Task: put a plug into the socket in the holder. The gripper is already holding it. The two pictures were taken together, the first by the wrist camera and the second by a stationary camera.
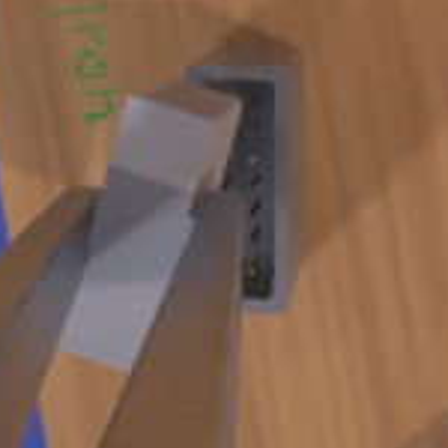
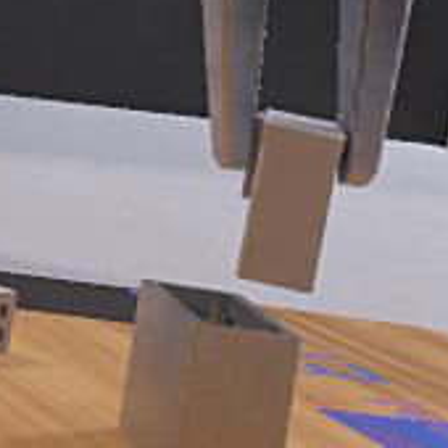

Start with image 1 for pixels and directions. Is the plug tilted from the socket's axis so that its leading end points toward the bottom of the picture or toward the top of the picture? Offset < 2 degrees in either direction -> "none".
none
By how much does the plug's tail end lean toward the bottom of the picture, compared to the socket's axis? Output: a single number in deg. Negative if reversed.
-1
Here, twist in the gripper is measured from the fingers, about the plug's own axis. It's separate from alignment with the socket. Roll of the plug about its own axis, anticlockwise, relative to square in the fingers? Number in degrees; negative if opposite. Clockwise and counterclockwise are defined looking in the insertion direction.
-15
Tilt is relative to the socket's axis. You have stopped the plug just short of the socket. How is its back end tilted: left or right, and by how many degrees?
Left, 2°
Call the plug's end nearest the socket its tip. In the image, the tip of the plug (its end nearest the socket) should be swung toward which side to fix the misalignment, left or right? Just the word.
left
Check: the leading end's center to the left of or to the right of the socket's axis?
Left
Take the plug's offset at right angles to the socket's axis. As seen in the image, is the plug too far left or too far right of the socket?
Too far left
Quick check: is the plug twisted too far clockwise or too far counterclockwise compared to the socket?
clockwise
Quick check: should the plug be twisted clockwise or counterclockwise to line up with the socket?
counterclockwise
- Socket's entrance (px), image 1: [236, 189]
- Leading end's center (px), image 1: [179, 194]
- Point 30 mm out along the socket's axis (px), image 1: [197, 247]
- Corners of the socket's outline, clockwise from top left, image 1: [198, 78], [275, 80], [273, 300], [197, 297]
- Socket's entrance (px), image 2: [218, 307]
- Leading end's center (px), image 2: [274, 273]
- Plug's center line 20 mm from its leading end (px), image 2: [301, 139]
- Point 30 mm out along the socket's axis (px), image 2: [250, 105]
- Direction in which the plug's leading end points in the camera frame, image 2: [-0.20, 0.98, -0.01]
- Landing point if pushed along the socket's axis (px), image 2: [268, 315]
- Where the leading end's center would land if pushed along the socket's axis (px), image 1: [187, 184]
